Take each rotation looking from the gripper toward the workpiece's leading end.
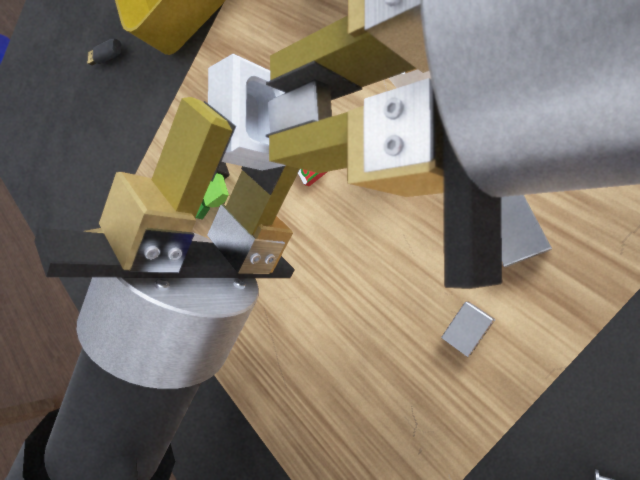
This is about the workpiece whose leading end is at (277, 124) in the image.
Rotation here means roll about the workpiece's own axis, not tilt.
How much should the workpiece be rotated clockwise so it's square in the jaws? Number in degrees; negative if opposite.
4.1

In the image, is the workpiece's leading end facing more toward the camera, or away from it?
away
